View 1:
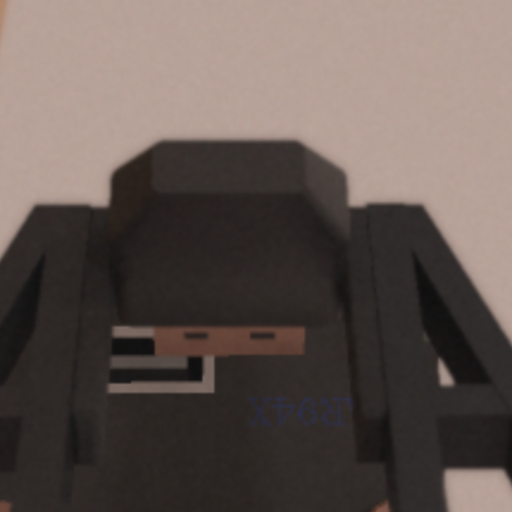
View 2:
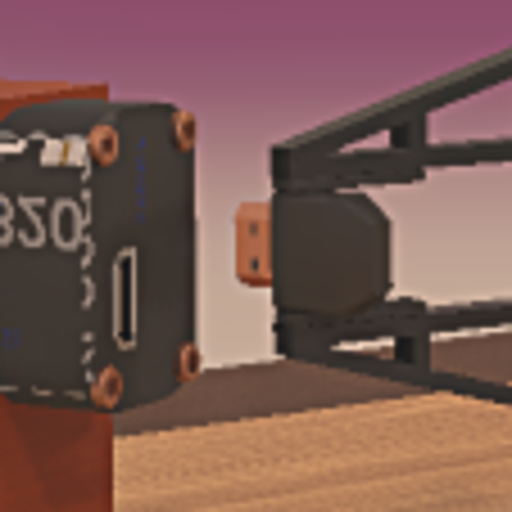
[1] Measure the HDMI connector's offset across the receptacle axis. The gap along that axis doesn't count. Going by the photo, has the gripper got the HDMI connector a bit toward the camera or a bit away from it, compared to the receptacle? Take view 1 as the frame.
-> A bit toward the camera, 5.6 mm.
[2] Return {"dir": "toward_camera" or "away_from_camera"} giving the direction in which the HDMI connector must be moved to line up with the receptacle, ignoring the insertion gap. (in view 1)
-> {"dir": "away_from_camera"}
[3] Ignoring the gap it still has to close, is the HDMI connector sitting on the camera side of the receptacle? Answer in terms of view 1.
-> Yes
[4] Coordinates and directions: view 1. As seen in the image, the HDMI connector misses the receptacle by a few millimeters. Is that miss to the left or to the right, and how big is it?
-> To the right, 9.7 mm
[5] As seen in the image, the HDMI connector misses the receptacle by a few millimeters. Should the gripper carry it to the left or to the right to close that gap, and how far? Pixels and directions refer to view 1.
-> To the left, 9.7 mm
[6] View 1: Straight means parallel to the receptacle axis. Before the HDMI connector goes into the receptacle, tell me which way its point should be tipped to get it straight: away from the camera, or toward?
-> Away
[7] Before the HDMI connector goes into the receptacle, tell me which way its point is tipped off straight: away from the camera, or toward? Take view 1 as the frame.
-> Toward
